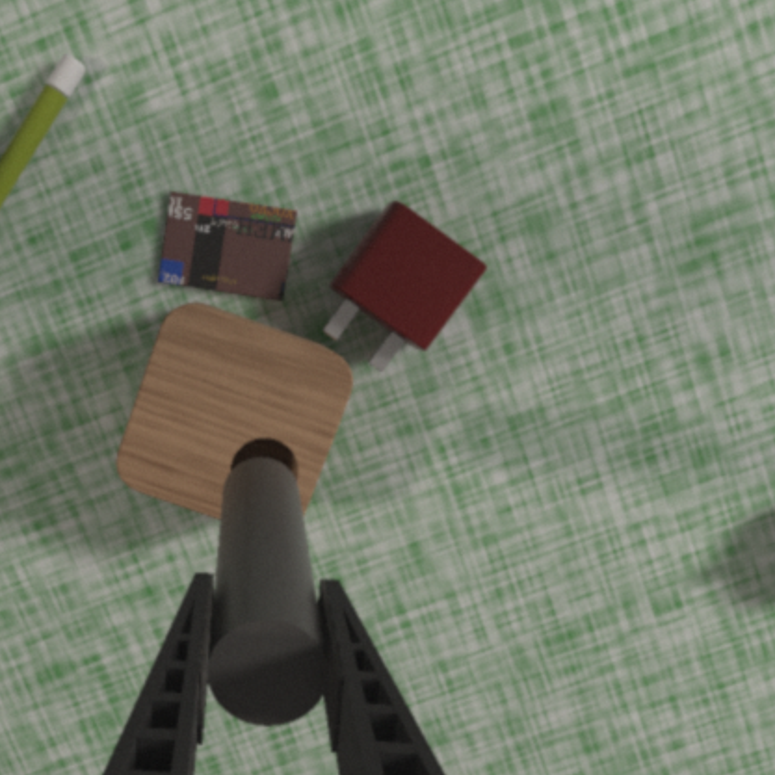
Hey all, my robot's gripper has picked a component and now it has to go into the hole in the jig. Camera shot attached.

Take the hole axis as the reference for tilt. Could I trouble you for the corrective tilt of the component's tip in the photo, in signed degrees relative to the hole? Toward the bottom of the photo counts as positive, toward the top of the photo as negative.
+7°
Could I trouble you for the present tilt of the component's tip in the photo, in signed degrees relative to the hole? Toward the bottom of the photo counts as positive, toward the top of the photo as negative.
-7°
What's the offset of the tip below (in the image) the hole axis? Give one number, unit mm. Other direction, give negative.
-0.9
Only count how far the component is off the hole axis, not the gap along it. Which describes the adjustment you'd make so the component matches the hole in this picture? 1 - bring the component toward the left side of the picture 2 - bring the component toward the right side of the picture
2
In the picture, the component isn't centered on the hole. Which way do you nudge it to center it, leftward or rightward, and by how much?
Rightward, 2.7 mm
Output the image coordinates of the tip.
(260, 493)
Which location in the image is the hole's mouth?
(264, 471)
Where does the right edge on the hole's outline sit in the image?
(298, 471)
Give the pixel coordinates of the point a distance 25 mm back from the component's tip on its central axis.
(261, 525)
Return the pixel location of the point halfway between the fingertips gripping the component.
(265, 607)
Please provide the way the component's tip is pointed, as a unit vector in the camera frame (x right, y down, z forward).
[0.04, -0.28, 0.96]
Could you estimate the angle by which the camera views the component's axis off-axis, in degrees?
21
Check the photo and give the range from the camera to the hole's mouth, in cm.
29.6 cm
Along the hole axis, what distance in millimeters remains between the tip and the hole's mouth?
Hard to tell when looking along the axis: about 19 to 49 mm. A side view would settle it.
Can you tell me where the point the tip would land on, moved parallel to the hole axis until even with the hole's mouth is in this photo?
(256, 468)
